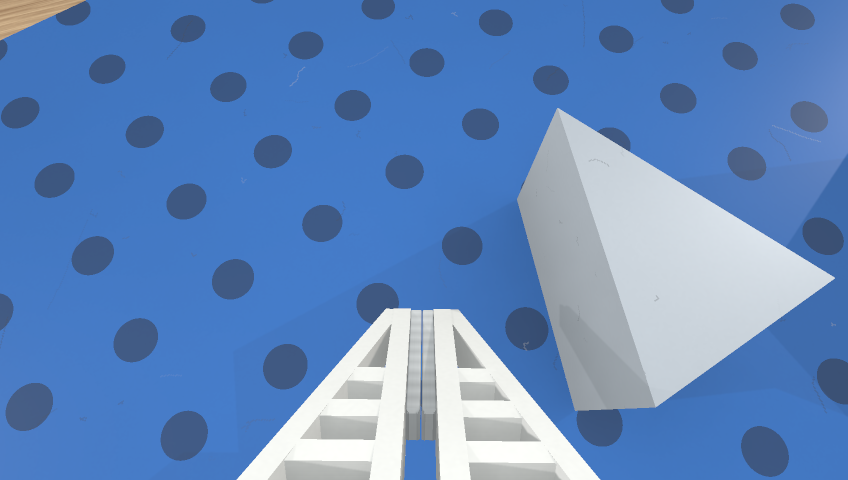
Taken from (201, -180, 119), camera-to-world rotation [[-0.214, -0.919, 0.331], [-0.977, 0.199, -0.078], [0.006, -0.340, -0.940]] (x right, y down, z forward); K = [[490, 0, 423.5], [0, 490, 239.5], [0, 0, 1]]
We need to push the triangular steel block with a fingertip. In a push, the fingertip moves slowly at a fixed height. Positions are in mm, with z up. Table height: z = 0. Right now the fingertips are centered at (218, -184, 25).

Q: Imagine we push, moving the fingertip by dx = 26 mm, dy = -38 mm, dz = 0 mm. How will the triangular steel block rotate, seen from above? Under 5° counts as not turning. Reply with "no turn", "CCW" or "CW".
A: CW

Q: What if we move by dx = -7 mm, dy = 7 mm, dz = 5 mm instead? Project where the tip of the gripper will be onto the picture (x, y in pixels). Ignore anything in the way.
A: (390, 362)

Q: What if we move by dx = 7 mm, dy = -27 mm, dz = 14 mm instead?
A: (564, 236)

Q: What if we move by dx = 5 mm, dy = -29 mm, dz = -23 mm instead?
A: (533, 293)
